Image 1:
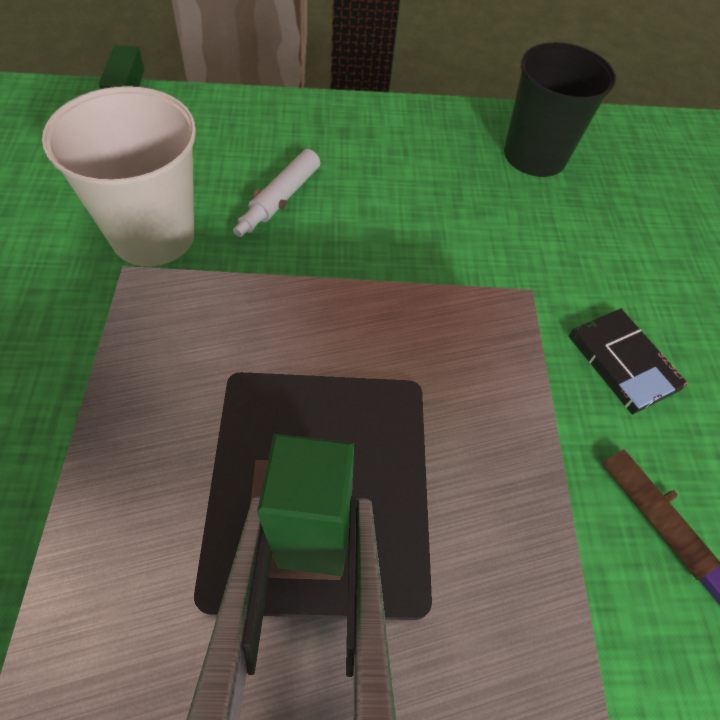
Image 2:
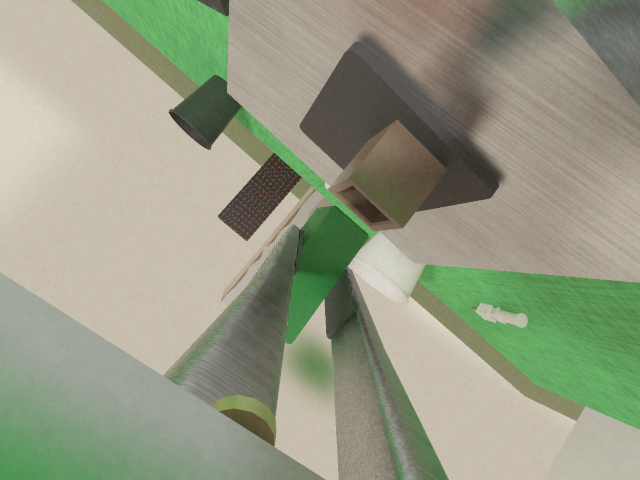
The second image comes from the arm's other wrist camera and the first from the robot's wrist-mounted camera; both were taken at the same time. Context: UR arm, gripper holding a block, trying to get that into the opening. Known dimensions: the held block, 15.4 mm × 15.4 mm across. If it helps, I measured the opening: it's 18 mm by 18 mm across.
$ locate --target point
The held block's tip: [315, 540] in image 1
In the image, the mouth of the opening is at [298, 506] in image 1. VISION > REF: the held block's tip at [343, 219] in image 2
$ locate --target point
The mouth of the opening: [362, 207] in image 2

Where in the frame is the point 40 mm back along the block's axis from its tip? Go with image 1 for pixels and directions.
[307, 479]
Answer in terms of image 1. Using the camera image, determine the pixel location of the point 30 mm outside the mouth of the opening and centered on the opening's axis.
[296, 463]
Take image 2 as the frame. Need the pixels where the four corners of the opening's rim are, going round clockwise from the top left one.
[337, 194], [353, 187], [390, 221], [370, 224]
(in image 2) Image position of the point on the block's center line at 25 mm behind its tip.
[298, 281]
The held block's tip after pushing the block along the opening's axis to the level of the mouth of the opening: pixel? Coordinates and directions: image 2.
[364, 193]
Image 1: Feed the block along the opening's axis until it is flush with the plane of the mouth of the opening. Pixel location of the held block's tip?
[315, 552]
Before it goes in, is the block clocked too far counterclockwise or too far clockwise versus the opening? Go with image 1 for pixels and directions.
clockwise
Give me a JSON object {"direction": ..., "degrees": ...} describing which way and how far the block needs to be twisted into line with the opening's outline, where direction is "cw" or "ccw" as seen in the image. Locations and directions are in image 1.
{"direction": "ccw", "degrees": 6}
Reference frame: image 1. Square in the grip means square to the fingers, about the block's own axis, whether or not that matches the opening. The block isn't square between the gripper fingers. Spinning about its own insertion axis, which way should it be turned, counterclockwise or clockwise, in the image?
counterclockwise
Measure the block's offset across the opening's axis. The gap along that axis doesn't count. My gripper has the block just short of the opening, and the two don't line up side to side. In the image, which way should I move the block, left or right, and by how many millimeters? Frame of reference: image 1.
Left, 4 mm
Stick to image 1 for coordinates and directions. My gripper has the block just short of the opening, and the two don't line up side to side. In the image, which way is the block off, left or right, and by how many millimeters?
Right, 4 mm
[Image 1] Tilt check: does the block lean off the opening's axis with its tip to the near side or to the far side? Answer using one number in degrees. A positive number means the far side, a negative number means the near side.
-1
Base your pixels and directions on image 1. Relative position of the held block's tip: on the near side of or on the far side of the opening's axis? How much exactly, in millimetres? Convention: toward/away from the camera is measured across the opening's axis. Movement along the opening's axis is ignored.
near side, 12 mm
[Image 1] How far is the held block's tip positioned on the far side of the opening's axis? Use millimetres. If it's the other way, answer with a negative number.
-12
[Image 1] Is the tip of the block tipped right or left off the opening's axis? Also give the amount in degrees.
right, 2 degrees
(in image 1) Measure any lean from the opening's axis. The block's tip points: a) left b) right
b
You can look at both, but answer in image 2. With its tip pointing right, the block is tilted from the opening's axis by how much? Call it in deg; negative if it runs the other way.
-2
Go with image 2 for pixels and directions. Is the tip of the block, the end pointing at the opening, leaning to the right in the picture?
No
